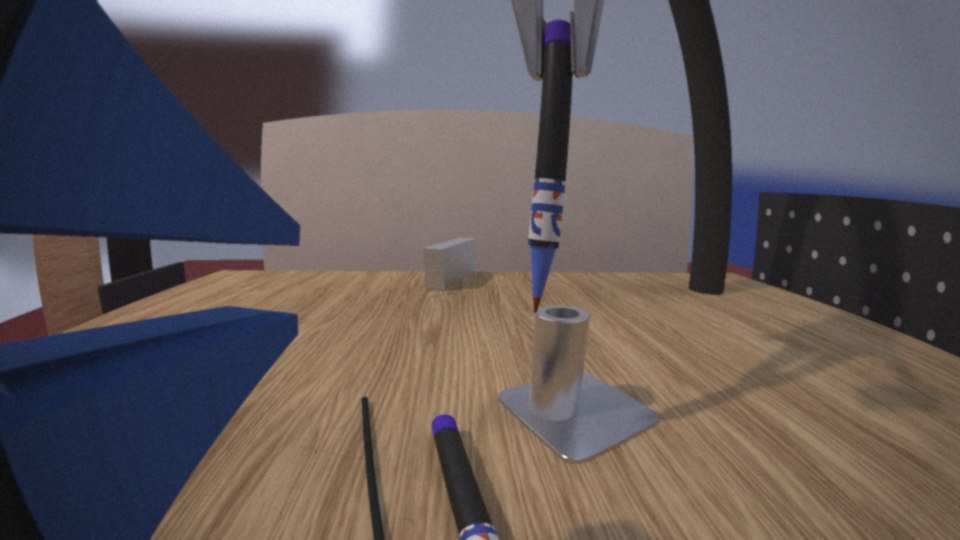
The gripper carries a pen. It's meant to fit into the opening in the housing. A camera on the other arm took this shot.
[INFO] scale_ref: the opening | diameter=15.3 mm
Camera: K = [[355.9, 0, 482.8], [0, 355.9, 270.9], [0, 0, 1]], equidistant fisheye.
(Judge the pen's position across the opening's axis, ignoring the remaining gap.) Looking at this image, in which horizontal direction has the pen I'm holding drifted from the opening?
To the left.
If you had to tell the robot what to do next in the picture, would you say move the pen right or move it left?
I'd say move it right.
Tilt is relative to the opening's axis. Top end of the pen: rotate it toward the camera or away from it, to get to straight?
Toward
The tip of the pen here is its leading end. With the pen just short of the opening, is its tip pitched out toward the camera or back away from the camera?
Out toward the camera
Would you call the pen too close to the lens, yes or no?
Yes
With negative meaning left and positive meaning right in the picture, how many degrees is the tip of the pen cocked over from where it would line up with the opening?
-4°
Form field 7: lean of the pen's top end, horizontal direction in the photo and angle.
Right, 4°
